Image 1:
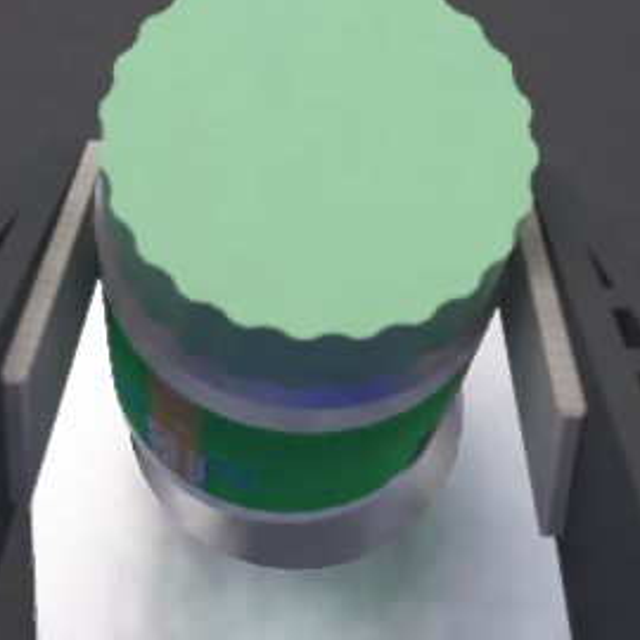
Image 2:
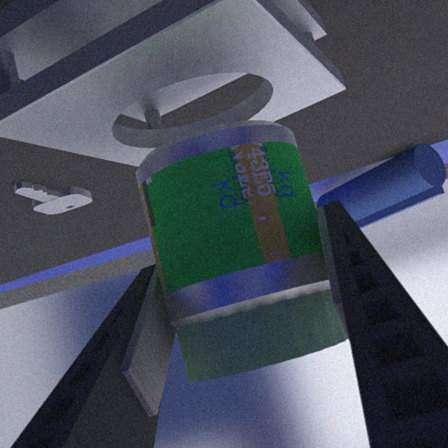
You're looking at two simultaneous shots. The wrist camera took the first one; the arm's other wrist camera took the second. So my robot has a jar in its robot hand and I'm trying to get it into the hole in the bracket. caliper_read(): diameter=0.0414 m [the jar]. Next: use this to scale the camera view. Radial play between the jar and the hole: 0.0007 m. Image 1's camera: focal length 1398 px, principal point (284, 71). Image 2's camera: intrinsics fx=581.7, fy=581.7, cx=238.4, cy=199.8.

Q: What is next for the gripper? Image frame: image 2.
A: Shift the jar 2.2 mm left and 0.8 mm towards the camera. Then guide it straight in.
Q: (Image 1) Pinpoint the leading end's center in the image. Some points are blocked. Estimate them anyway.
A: (282, 354)
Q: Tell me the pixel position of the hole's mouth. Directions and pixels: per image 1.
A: (295, 395)
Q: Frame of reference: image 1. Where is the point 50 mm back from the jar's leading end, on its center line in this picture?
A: (316, 151)
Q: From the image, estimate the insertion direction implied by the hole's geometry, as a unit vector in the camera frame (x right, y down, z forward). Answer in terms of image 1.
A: [-0.03, 0.54, 0.84]
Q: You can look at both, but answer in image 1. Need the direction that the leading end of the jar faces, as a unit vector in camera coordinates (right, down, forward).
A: [-0.06, 0.54, 0.84]
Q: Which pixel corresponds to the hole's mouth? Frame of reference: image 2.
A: (194, 114)
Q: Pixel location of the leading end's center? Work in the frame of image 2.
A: (213, 150)
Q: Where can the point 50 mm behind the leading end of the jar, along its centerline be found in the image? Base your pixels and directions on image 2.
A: (264, 344)
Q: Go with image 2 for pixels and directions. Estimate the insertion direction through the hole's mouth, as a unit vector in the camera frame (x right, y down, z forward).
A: [-0.28, -0.94, 0.21]
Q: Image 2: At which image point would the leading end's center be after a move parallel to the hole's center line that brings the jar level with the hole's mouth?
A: (202, 112)
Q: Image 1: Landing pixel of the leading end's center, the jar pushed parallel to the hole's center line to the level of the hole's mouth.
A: (280, 385)
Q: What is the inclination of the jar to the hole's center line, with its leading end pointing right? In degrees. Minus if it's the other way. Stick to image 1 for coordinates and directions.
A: -2.0
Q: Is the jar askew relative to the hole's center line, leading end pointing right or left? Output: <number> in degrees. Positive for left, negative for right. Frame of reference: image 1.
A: 2.0
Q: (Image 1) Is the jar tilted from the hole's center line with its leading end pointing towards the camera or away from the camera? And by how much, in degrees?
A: towards, 0.2 deg
